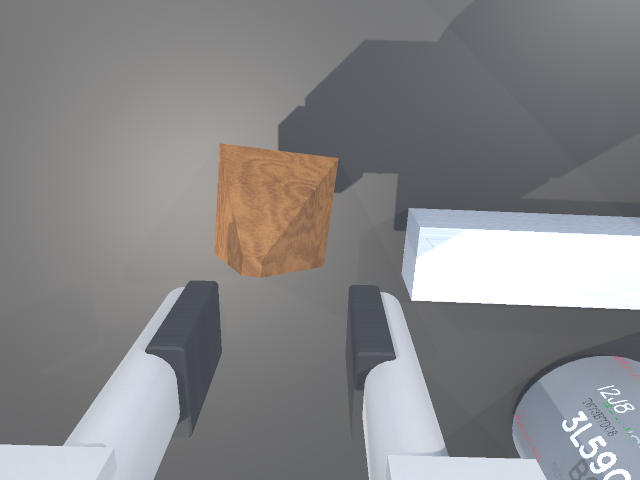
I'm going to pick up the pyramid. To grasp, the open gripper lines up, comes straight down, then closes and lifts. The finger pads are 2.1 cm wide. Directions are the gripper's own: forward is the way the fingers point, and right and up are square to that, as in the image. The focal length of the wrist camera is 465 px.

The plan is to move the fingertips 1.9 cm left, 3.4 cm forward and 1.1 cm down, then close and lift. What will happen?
A finger hits the pyramid on the way in.

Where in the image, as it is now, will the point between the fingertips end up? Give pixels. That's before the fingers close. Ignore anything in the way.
(239, 298)

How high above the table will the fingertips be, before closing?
3.6 cm

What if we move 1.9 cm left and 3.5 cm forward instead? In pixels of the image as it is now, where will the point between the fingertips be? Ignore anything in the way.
(239, 268)

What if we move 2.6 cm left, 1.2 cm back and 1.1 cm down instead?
(184, 376)

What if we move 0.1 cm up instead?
(282, 316)

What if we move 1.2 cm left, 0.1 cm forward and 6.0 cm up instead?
(234, 101)
